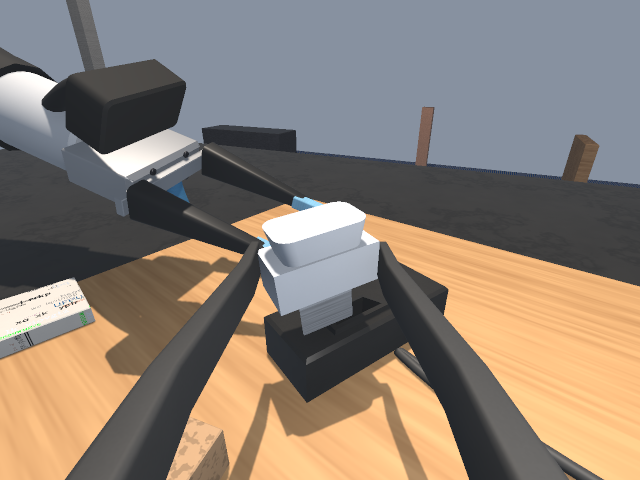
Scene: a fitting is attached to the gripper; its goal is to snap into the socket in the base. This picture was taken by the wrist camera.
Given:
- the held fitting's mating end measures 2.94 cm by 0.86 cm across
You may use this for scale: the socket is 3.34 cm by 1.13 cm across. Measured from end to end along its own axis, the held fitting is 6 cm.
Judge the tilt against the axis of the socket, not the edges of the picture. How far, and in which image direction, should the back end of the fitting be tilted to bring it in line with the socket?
5° to the right
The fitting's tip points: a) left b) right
b
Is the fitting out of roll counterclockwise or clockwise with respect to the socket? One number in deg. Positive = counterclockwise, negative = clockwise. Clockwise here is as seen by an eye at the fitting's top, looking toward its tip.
-9
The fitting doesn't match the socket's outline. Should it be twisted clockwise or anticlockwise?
anticlockwise
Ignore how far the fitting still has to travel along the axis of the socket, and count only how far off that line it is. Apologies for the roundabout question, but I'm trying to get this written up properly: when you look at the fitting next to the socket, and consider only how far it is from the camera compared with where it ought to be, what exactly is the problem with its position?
It's too close to the camera
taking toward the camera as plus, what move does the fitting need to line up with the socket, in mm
-15.1 mm
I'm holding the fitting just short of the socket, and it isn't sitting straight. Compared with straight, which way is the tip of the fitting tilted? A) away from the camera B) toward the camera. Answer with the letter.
A
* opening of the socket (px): (353, 307)
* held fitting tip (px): (325, 320)
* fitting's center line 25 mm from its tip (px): (321, 283)
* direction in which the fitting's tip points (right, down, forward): [0.09, 0.87, 0.48]
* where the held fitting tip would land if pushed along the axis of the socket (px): (325, 323)
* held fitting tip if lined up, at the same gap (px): (354, 304)
